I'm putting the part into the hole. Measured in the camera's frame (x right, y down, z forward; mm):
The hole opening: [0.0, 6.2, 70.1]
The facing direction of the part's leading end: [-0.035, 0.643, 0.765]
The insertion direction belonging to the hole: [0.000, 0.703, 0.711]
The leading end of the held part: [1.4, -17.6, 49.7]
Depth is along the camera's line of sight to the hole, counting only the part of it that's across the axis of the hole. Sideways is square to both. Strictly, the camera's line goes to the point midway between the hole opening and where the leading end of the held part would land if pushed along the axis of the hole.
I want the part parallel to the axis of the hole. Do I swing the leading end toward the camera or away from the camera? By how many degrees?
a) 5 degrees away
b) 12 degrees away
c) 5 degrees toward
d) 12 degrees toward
c
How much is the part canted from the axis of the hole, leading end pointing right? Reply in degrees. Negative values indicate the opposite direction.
-2
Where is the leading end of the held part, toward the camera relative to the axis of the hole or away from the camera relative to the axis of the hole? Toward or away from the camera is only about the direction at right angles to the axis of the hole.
away
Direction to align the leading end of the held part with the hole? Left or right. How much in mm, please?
left, 1 mm
